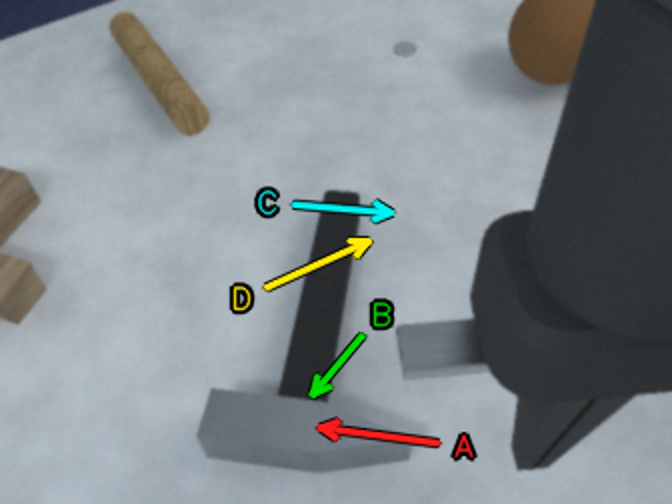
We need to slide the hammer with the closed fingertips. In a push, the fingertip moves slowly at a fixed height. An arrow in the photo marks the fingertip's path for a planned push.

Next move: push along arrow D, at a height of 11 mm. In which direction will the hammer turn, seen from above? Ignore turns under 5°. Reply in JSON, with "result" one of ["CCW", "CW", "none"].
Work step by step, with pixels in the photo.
The push goes from [266, 287] to [367, 241].
In the photo, it goes mostly right.
The center of mass is at [291, 419].
The push's line passes above the center of mass.
Pushing right, above the center of mass, turns it clockwise.
Answer: {"result": "CW"}
